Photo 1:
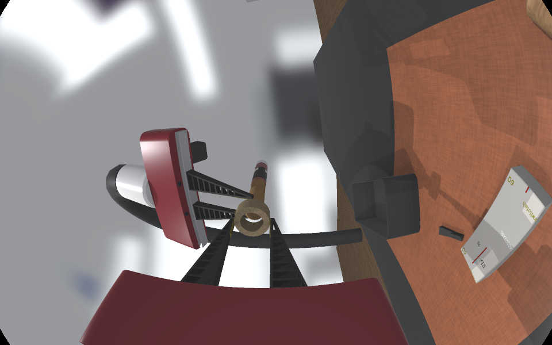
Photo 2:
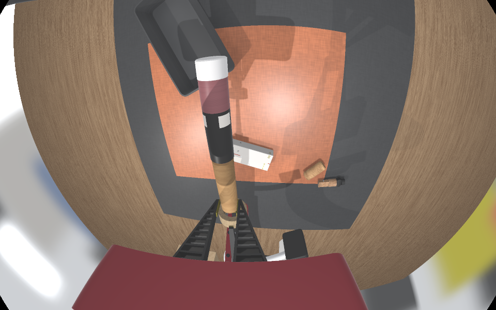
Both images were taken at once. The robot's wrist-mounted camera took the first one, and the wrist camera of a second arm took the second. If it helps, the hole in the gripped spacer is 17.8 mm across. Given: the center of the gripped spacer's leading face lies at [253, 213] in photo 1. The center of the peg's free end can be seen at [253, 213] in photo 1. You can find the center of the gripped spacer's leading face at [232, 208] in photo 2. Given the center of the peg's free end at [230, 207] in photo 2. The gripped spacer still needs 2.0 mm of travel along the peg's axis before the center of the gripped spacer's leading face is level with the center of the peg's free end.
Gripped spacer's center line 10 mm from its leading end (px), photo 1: [252, 220]
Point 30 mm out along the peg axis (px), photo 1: [250, 236]
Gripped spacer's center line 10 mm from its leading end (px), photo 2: [233, 214]
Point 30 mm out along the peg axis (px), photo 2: [233, 223]
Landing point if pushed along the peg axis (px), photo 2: [232, 207]
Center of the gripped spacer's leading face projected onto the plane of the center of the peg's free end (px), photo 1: [253, 212]
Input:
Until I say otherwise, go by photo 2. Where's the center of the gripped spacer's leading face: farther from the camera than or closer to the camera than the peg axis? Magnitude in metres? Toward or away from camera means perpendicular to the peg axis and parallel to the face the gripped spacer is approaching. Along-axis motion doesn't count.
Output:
Closer, 0.0005 m
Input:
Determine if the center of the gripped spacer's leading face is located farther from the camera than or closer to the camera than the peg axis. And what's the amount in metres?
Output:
Closer, 0.0005 m
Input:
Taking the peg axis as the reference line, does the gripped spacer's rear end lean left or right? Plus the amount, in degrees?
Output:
0.0°
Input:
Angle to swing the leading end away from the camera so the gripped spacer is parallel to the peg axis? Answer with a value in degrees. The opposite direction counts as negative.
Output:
0.0
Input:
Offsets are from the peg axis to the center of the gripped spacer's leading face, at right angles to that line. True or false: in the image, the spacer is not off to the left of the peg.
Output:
True
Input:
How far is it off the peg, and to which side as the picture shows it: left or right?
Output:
1.6 mm to the right
